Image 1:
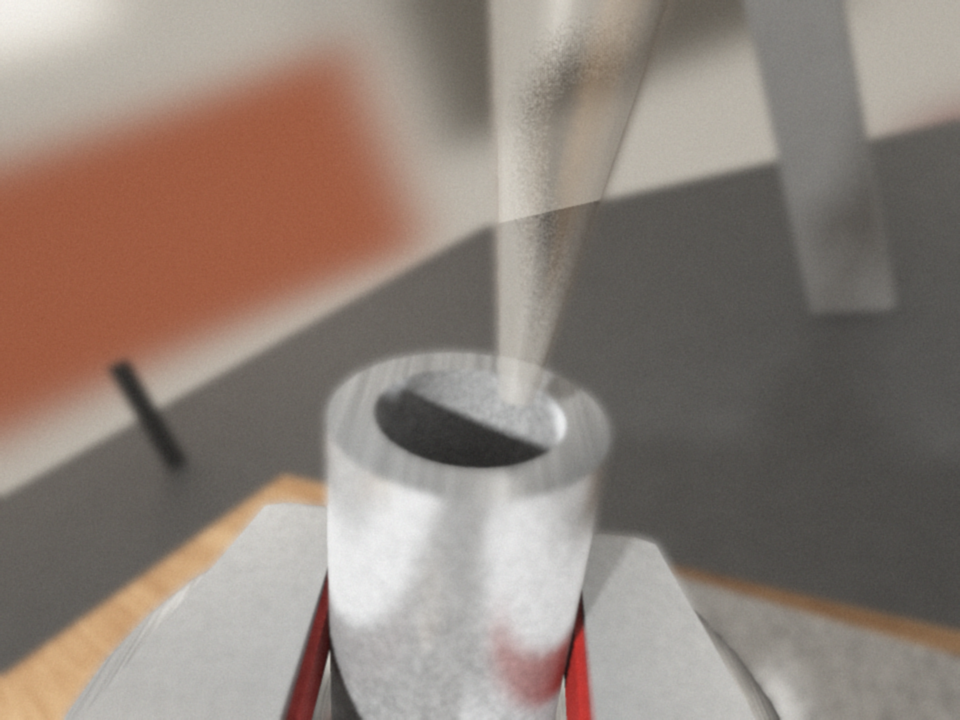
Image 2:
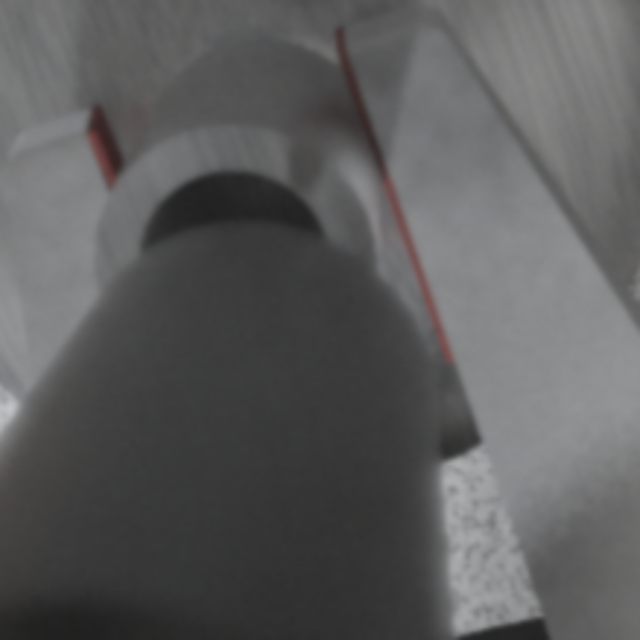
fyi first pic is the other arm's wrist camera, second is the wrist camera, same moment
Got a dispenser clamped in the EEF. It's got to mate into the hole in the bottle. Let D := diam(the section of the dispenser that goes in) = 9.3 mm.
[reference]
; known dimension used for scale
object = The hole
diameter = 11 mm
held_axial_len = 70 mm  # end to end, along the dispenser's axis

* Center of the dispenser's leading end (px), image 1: (516, 398)
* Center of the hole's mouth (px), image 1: (470, 412)
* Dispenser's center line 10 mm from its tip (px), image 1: (545, 212)
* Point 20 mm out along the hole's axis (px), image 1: (505, 28)
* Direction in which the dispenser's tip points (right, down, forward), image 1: [-0.13, 0.94, 0.32]
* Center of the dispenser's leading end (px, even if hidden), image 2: (282, 288)
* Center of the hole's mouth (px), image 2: (234, 262)
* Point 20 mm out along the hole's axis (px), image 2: (200, 393)
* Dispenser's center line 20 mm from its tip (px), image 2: (256, 378)
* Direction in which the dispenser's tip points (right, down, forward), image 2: [0.10, -0.14, 0.99]
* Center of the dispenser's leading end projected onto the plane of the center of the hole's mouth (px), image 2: (284, 276)
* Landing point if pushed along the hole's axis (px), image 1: (512, 431)
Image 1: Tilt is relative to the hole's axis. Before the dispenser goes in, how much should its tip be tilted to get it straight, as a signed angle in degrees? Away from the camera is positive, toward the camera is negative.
+7°
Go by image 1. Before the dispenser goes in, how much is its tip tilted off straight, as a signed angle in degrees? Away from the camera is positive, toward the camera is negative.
-7°
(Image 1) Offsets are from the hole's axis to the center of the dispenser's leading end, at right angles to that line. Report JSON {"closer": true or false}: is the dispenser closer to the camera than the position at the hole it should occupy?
{"closer": true}
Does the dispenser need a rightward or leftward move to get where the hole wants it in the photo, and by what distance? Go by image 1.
Leftward, 2.5 mm
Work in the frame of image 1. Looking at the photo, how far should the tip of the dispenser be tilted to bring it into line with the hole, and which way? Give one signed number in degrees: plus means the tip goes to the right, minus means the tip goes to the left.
2°
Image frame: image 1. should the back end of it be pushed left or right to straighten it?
left
